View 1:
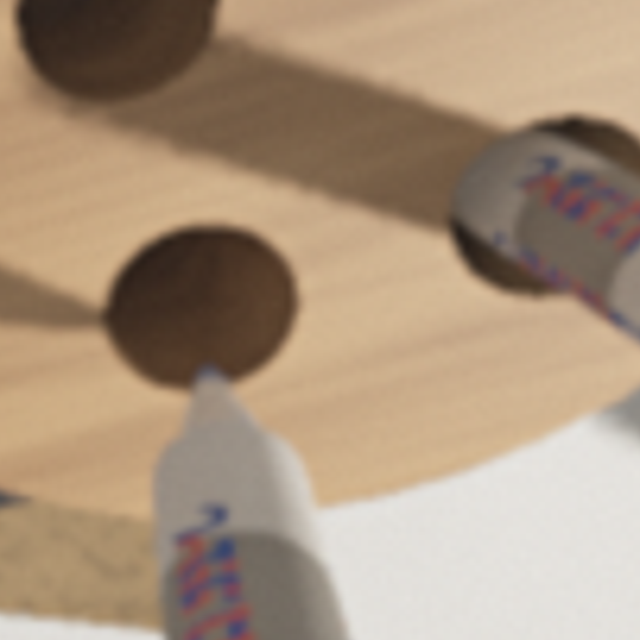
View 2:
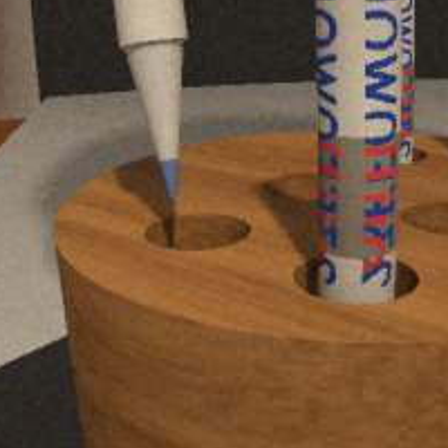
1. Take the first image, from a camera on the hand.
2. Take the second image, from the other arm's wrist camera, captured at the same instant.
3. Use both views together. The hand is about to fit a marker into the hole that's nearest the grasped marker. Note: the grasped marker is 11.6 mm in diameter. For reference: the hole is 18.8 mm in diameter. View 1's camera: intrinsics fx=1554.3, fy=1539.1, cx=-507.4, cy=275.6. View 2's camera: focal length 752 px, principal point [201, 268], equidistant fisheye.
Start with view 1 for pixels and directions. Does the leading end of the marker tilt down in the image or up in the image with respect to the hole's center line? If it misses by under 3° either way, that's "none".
none

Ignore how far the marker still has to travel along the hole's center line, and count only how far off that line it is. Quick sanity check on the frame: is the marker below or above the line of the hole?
Below

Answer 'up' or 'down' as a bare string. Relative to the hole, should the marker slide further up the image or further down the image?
up

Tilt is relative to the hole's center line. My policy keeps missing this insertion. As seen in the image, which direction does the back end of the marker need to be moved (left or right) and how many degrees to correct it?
Right, 12 degrees

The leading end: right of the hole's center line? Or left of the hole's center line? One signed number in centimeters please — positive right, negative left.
-0.05
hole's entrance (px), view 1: [200, 309]
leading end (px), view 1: [207, 370]
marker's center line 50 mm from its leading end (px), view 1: [252, 627]
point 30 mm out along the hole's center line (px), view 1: [300, 437]
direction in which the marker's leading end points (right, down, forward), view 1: [0.35, -0.31, 0.89]
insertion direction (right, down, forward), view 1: [0.14, -0.34, 0.93]
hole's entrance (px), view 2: [197, 230]
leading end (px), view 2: [173, 197]
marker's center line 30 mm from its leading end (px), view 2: [151, 23]
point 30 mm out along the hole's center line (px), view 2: [187, 59]
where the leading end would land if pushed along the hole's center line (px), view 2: [175, 234]
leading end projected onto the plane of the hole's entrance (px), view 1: [189, 345]

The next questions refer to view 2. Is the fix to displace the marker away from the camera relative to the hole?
Yes

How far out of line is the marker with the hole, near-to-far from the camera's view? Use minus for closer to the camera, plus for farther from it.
-1.0 mm
